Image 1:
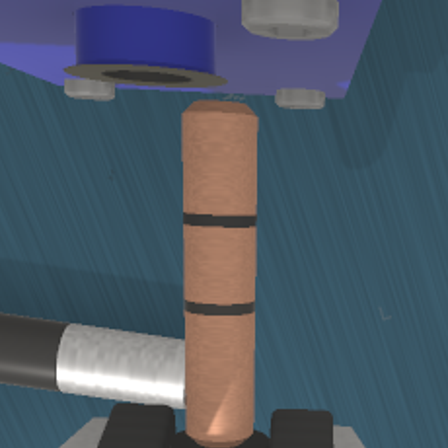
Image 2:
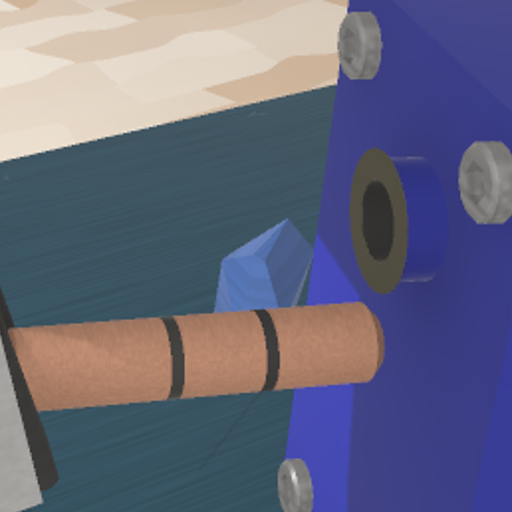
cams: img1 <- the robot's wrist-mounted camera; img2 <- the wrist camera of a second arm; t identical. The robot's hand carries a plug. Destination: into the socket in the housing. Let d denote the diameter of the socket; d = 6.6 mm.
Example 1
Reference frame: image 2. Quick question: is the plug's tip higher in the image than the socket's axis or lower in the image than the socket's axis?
lower
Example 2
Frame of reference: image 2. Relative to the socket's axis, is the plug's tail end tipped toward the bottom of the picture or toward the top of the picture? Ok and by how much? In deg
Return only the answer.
0 deg
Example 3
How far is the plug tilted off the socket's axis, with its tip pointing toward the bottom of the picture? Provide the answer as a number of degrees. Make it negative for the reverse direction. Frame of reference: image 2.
0
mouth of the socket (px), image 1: x=147, y=76
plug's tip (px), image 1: x=220, y=103
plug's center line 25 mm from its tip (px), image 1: x=220, y=389
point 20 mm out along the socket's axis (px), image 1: x=153, y=345
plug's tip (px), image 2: x=373, y=340
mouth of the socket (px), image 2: x=377, y=221
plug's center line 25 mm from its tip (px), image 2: x=65, y=366
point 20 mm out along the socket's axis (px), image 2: x=134, y=235
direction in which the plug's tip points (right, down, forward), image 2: [0.97, -0.05, 0.23]
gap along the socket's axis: 0.001 m
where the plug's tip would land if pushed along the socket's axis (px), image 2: x=383, y=340
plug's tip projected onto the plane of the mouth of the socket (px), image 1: x=220, y=92
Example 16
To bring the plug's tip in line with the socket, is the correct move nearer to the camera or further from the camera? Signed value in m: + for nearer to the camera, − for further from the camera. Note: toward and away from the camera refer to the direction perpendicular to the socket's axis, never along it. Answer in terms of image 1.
0.008
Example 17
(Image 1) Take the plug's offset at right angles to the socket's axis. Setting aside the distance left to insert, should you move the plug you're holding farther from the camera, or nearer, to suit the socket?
Nearer
